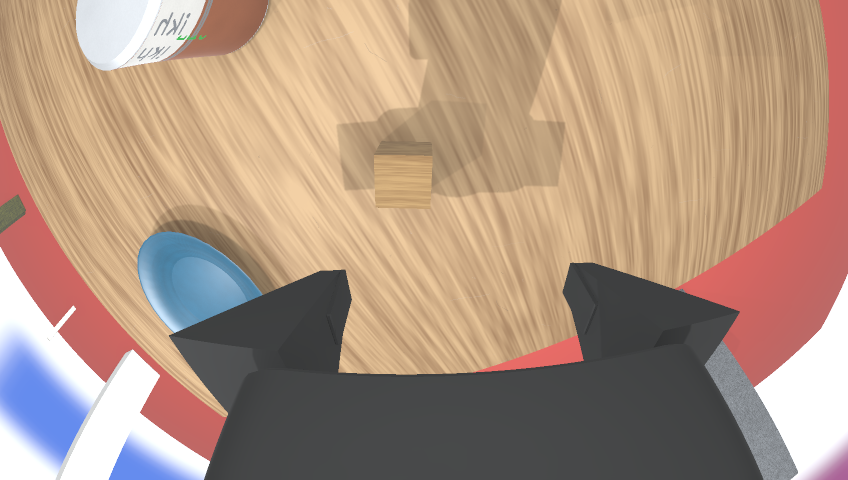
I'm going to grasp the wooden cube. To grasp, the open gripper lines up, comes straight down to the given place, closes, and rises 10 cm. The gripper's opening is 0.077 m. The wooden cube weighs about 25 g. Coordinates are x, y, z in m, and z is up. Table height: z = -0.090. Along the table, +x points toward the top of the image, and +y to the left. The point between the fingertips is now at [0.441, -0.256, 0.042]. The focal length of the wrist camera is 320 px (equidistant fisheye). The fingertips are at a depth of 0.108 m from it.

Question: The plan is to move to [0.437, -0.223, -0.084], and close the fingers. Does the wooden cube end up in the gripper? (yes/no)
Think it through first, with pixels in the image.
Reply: Open fingertips: [341, 174] and [450, 169]
Their height above the table: 0.006 m
Way in: clear.
The fingers overlap it by 0.029 m from their tips.
Width at the pads: 0.034 m
Once gripped, the pads press on it head-on.
Weight: about 25 g
Center of mass: [404, 173], 0.002 m horizontally from the middle of where it's gripped
The pads can hold that.
Answer: yes
